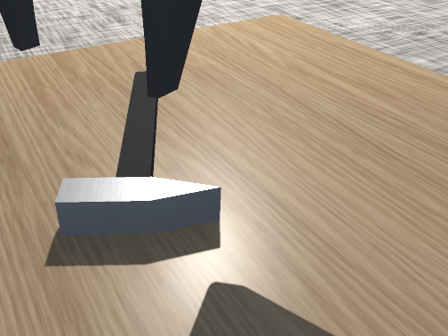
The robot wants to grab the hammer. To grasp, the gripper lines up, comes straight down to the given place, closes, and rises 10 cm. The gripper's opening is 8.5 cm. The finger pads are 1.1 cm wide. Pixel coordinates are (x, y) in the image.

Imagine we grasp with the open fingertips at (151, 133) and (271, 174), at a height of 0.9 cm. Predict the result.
A finger hits the hammer on the way in.
